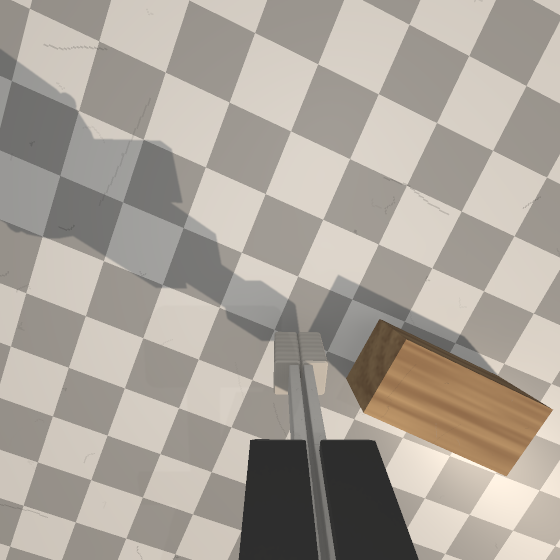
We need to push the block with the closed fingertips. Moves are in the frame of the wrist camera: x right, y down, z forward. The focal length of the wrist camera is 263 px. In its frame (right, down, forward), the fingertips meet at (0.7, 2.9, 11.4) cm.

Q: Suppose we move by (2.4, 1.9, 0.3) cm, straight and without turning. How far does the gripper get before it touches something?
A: About 2.1 cm
